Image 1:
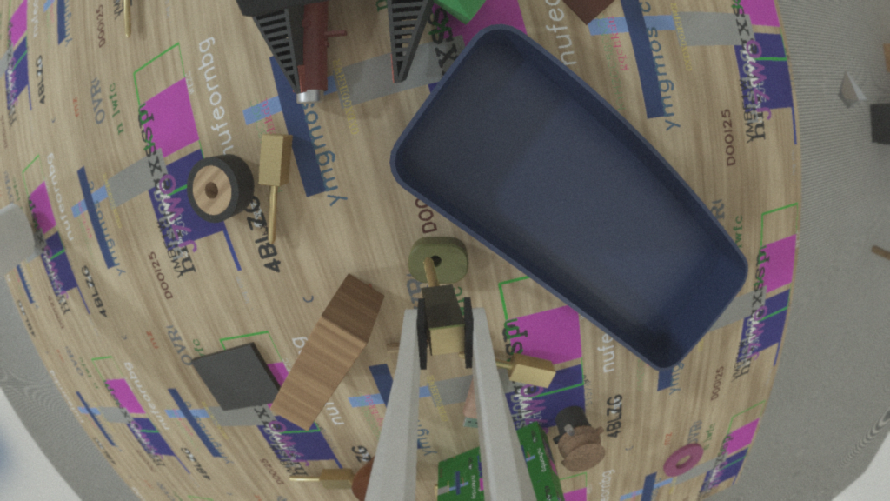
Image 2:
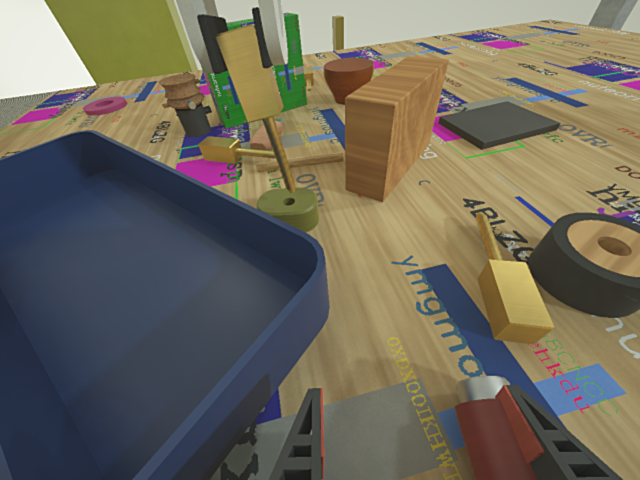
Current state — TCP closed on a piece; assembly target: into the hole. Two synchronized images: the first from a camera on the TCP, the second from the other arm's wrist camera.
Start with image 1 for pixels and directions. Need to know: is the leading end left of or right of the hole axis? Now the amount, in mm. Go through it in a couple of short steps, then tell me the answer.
Leading end at [427, 259], hole at [435, 261]
Gap along the axis ≈ 9.6 mm
Pushed straight in, it lands at [428, 253]
Its miss has a component of 7.8 px left
Scale that way ≈ 1.87 px/mm
Offset = 7.8 / 1.87 = 4.2 mm
So: left, 4.2 mm

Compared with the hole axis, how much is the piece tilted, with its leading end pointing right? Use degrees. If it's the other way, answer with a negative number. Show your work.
Leading end at [427, 259]
50 mm back along its center line: [442, 318]
If it were straight, that would be at [421, 302]
The difference has a component of 23.0 px right
At about 2.55 px/mm, that's 23.0 / 2.55 = 9.0 mm
Its tail end leans asin(9.0 / 50) = 10° that way, so its leading end points left
So: -10

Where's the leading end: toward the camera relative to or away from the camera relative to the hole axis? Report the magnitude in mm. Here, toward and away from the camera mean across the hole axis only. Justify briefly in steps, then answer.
Image 1: leading end at [427, 259], hole at [435, 261]
Image 2: leading end at [292, 191], hole at [288, 201]
Let g be the gap along the axis, d the offset away from image 1's camera, and s the offset to the right in image 1
s ≈ -4.2 mm
In image 1 it looks -0.6 mm out along the axis: 0.34 g + 0.94 d + 0.03 s = -0.6
In image 2 it looks 4.5 mm out along the axis: 0.8 g + 0.57 d + 0.2 s = 4.5
Solving: g = 9.5 mm, d = -3.9 mm
So: toward, 3.9 mm

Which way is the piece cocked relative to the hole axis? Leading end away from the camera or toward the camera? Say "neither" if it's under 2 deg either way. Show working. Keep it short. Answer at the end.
Leading end at [427, 259]
50 mm back along its center line: [442, 318]
If it were straight, that would be at [421, 302]
The difference has a component of 14.4 px away from the camera
At about 2.26 px/mm, that's 14.4 / 2.26 = 6.4 mm
Its tail end leans asin(6.4 / 50) = 7° that way, so its leading end points toward the camera
So: toward
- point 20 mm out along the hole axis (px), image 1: [434, 275]
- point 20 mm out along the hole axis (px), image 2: [282, 168]
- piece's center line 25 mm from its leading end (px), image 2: [275, 141]
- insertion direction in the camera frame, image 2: [0.07, 0.69, 0.72]
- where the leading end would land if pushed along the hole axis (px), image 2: [295, 206]

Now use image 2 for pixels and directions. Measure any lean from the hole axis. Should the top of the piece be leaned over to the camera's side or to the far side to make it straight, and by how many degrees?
To the camera's side, 10 degrees.

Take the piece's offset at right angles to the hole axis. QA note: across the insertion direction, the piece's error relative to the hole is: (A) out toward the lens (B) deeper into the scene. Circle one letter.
A

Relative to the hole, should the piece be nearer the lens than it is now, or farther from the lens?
Farther

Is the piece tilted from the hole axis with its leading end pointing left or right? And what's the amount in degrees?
right, 7 deg

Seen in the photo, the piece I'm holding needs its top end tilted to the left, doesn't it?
No
